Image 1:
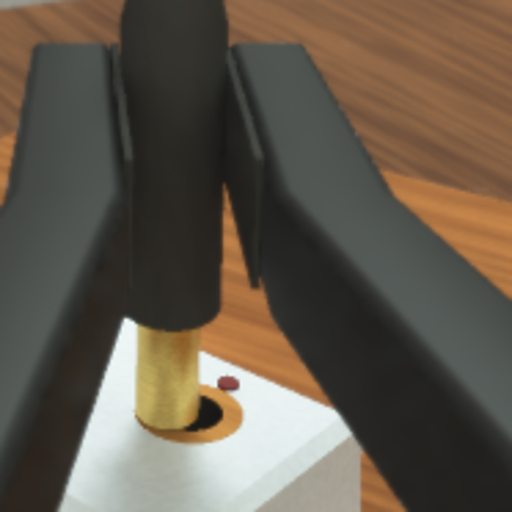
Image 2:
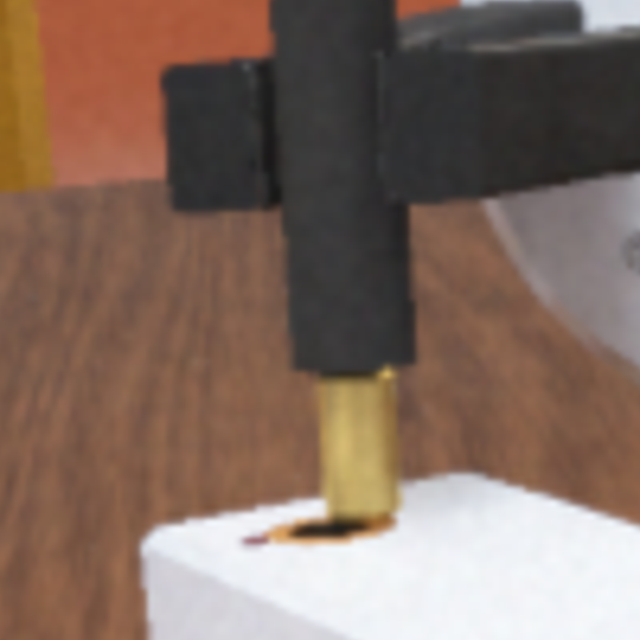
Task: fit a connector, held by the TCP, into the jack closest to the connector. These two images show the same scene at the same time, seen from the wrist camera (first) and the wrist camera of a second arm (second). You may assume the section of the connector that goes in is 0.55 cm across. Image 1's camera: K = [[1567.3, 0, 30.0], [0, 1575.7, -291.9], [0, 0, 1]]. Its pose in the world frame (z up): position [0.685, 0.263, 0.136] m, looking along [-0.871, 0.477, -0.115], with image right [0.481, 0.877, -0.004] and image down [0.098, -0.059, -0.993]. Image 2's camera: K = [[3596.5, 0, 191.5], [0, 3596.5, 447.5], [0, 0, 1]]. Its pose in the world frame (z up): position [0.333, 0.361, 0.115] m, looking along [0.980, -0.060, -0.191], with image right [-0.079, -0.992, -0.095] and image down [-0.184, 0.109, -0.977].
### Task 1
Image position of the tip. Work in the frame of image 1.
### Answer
[166, 417]

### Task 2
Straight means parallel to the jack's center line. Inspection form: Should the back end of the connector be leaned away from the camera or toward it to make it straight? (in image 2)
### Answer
The back end should be leaned 4.4° toward the camera.

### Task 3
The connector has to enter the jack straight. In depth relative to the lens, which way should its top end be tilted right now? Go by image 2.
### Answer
Toward the lens

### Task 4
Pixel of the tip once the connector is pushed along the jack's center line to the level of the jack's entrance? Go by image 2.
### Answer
[364, 525]

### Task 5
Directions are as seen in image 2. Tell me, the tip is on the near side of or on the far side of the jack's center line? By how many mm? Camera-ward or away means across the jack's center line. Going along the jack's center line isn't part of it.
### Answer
0 mm

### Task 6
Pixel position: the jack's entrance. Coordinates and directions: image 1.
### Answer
[188, 412]

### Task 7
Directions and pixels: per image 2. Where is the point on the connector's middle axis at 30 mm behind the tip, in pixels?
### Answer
[338, 93]

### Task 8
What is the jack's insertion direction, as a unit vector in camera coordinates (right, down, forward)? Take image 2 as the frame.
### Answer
[0.10, 0.98, 0.19]

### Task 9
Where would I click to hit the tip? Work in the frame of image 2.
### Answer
[364, 521]

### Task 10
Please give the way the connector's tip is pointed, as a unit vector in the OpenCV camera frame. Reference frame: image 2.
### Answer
[0.07, 0.99, 0.12]

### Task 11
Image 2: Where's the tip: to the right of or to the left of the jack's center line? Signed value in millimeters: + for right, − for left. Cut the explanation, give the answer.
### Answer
2

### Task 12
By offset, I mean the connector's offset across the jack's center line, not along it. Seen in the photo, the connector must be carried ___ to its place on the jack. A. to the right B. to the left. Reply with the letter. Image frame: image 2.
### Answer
B

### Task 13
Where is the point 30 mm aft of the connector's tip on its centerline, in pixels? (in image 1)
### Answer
[172, 91]

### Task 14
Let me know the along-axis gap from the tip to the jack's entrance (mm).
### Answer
0 mm

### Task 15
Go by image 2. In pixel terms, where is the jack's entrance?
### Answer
[330, 529]

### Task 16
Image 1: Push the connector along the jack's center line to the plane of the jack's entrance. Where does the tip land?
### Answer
[166, 420]

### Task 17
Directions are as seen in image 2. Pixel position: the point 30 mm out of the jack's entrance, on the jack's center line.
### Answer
[292, 104]

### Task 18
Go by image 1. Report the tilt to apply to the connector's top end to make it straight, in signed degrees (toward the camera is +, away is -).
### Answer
-4.6°
